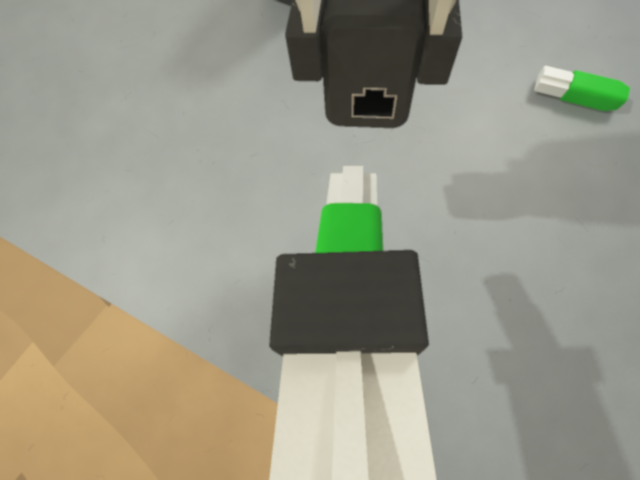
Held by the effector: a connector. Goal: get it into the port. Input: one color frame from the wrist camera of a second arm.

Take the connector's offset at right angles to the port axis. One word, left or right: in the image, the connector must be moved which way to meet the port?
right

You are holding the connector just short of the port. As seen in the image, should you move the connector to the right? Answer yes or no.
Yes

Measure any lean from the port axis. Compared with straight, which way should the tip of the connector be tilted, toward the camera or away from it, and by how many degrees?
Toward the camera, 15°

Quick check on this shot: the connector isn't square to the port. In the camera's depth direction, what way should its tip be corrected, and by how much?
Toward the camera, 15°
